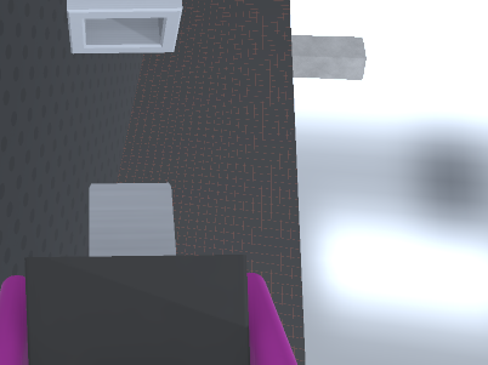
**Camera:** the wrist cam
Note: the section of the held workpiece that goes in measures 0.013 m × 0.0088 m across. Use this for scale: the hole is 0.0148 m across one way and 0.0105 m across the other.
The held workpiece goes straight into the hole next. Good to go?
Yes. It's lined up and straight, so guide it straight in.
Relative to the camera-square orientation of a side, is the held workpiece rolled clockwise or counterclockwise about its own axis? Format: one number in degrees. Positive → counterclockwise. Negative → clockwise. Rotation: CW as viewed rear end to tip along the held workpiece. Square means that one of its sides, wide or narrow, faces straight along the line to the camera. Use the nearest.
-2.4
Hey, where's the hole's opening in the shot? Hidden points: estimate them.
[123, 33]
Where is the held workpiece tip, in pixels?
[129, 190]
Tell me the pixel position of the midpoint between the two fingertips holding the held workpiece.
[133, 316]
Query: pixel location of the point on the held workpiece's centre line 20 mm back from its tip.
[134, 326]
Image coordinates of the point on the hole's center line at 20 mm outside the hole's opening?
[127, 133]
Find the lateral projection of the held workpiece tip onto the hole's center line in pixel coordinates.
[129, 190]
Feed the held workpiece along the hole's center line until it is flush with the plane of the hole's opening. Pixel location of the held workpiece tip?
[123, 33]
